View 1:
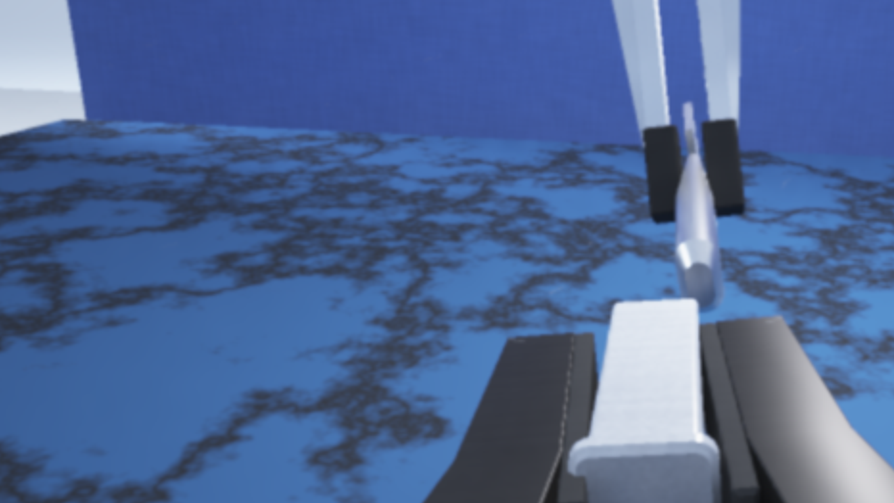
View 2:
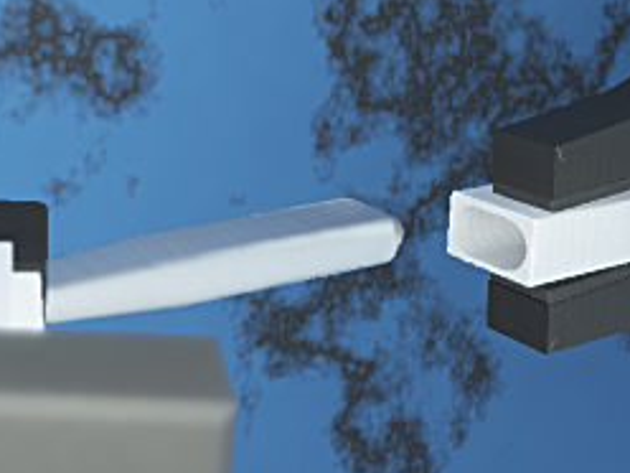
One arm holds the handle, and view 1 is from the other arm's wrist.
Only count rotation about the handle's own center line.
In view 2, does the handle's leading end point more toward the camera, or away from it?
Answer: away

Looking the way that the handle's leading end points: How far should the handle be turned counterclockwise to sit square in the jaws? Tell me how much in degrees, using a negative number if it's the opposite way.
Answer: +3
